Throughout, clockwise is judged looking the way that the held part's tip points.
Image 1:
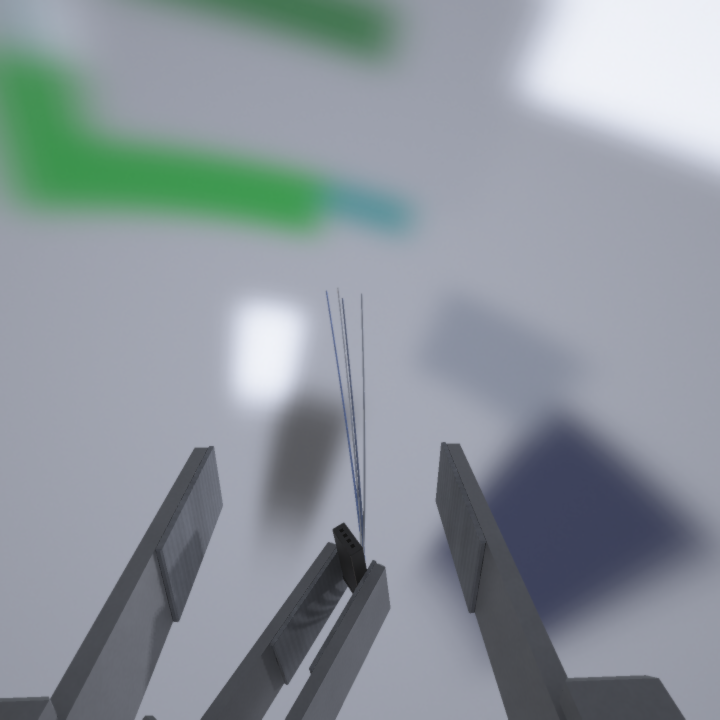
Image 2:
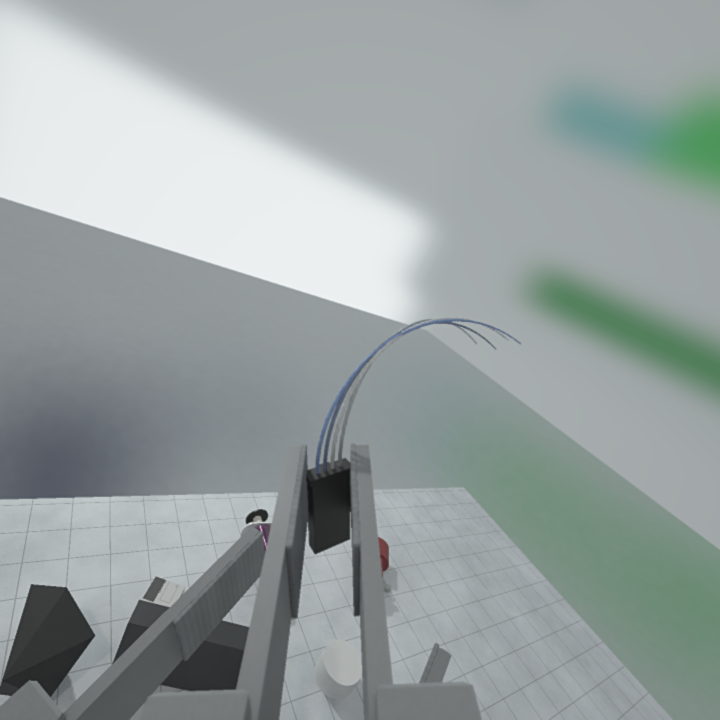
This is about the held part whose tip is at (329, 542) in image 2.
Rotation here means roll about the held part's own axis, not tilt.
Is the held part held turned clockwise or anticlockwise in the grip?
anticlockwise
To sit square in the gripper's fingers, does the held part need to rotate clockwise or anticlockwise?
clockwise
